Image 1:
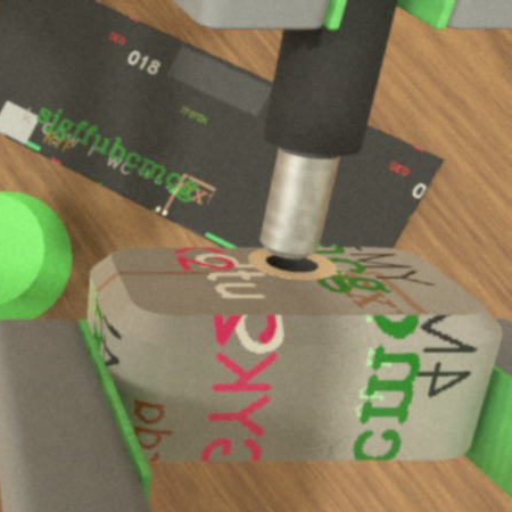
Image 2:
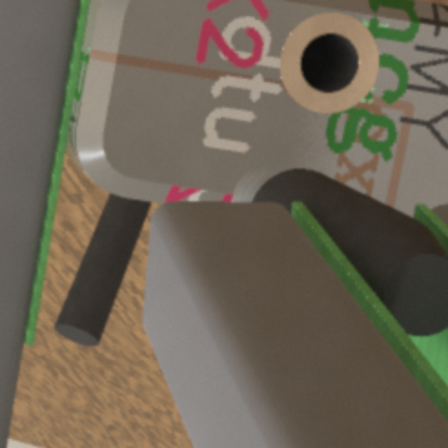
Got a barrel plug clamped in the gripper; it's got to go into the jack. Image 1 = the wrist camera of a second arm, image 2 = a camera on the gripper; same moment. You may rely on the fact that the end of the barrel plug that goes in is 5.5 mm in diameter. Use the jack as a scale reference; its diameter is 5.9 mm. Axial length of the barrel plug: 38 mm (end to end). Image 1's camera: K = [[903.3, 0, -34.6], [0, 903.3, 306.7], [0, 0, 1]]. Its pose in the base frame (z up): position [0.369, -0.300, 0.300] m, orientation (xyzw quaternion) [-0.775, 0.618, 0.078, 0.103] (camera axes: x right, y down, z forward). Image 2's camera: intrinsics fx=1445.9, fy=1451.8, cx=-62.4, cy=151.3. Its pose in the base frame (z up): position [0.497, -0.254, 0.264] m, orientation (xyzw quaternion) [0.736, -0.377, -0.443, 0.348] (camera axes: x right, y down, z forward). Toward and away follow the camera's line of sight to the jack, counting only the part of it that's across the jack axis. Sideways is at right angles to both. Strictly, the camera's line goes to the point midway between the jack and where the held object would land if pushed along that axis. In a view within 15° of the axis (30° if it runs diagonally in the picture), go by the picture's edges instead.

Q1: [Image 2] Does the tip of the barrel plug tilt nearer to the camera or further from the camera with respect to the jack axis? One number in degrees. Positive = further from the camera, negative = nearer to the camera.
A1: -2
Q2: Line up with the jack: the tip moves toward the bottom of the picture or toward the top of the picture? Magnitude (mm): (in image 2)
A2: 14.1 mm up
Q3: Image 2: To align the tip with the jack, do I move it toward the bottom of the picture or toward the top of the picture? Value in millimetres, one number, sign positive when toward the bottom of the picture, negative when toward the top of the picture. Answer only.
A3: -14.1
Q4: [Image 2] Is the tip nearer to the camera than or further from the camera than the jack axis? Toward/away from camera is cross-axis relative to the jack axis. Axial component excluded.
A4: Nearer
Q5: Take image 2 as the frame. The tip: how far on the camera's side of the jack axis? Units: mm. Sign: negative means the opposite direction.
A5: 3.3
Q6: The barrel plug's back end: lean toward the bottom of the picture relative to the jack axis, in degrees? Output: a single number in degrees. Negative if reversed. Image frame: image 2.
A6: 0
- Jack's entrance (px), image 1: (291, 263)
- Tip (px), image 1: (287, 251)
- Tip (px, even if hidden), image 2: (259, 196)
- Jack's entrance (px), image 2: (329, 63)
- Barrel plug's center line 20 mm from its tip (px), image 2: (334, 241)
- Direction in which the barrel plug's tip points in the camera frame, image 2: [-0.08, -0.15, 0.99]
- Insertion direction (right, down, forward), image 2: [-0.04, -0.13, 0.99]
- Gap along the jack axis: 6.5 mm
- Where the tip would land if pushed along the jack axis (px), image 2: (242, 185)
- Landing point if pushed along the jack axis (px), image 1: (277, 311)
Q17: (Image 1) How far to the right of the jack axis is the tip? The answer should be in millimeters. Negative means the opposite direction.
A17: -0.6
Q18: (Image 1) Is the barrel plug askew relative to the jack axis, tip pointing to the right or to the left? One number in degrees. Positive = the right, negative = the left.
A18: -2
